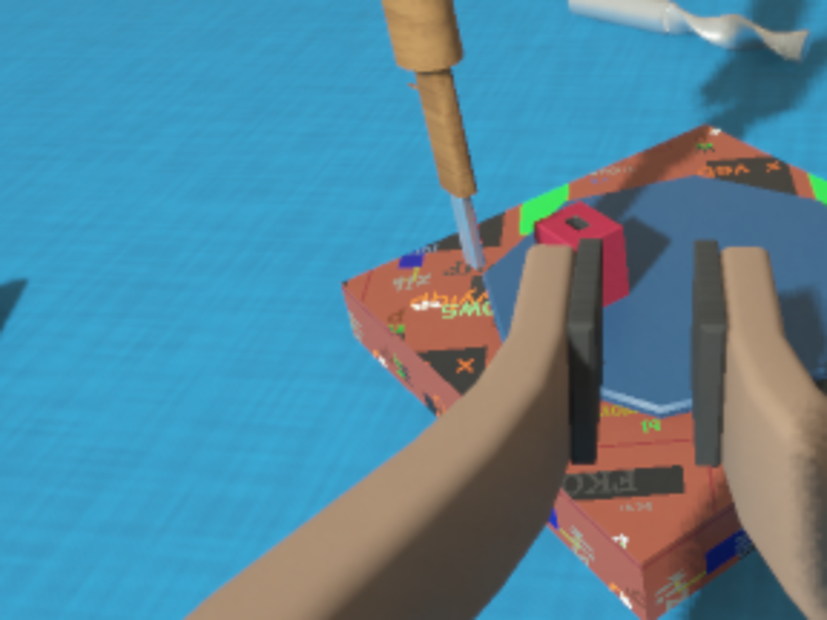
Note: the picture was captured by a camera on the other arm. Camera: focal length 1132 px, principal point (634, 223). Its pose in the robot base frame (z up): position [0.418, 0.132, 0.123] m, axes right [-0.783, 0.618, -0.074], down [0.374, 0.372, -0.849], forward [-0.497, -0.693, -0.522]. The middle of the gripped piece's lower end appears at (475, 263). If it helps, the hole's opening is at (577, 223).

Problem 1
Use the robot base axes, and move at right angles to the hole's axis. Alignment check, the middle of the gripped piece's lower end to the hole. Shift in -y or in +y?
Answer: -y
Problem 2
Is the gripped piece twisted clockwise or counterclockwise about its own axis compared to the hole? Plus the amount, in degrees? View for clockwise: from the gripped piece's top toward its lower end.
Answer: Can't tell exactly from this view: somewhere between 28° clockwise and 25° counterclockwise. I'd look again from closer, or from another side.
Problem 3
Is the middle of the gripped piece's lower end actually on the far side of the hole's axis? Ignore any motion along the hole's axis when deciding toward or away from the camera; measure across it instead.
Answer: No
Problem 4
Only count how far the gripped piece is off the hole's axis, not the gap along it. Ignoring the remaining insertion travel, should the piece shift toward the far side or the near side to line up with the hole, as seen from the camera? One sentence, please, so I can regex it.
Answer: It should shift toward the far side.
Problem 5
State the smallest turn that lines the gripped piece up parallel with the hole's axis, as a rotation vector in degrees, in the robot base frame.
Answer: [-4, 0, 0]
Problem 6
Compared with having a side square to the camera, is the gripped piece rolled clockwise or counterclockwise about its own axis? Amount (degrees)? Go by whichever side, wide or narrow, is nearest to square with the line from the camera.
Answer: Can't tell exactly from this view: somewhere between 8° counterclockwise and 61° counterclockwise. A closer look or another angle would help.
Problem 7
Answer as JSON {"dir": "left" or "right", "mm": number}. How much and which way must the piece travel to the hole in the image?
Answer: {"dir": "right", "mm": 16}
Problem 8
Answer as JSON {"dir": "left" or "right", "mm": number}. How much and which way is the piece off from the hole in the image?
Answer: {"dir": "left", "mm": 16}
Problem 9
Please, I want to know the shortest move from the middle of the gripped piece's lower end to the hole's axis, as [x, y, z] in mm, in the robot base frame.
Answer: [-19.9, -2.0, 0.0]
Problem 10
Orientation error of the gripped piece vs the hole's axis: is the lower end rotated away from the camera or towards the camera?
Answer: Towards
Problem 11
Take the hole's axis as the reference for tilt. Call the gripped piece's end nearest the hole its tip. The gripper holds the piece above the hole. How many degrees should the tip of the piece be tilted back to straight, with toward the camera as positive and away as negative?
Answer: -4°
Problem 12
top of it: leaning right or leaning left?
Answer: left
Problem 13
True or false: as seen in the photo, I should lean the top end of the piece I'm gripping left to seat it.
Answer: False
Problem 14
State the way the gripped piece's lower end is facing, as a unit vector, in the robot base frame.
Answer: [0.00, 0.08, -1.00]
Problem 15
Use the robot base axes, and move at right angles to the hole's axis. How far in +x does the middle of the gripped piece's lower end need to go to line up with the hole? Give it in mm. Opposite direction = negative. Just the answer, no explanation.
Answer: -20
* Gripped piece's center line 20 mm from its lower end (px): (448, 142)
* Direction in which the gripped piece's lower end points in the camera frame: [0.13, 0.87, 0.47]
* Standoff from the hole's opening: 3 mm
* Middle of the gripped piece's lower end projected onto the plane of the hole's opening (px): (478, 277)
